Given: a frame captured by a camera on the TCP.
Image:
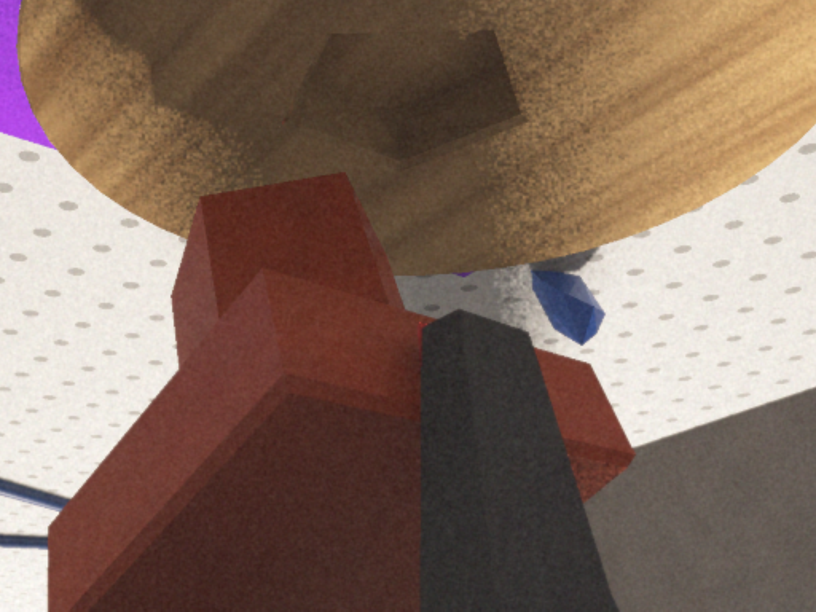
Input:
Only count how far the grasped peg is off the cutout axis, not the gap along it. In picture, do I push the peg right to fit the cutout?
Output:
Yes

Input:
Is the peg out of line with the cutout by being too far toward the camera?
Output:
No

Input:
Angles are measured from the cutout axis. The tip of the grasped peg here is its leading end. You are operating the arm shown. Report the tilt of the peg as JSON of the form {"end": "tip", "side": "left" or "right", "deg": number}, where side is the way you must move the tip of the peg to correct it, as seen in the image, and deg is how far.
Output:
{"end": "tip", "side": "right", "deg": 11}

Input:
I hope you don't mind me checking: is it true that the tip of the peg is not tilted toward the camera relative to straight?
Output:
Yes

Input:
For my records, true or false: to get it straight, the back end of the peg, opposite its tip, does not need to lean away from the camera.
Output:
False
